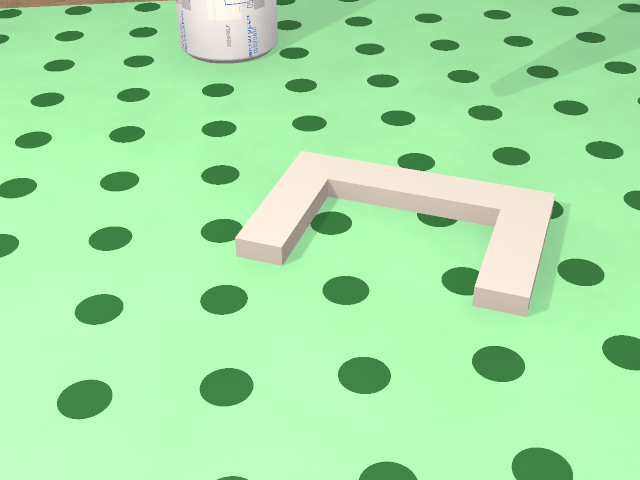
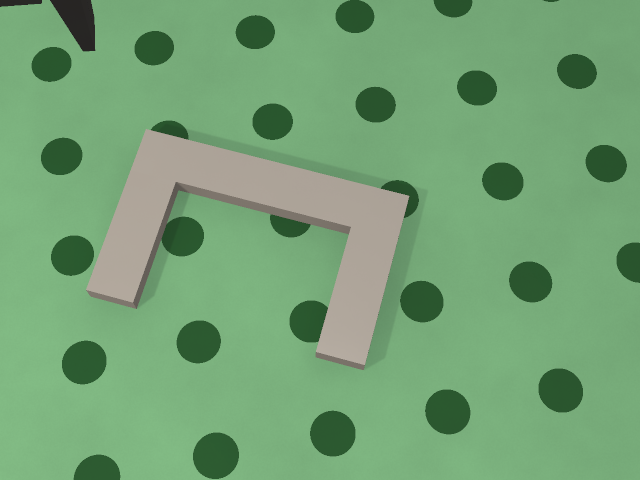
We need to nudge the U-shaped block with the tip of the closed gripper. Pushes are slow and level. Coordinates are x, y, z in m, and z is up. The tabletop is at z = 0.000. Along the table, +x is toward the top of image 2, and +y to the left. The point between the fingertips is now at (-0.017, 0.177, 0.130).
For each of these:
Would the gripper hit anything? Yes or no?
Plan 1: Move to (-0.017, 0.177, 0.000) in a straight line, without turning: Yes
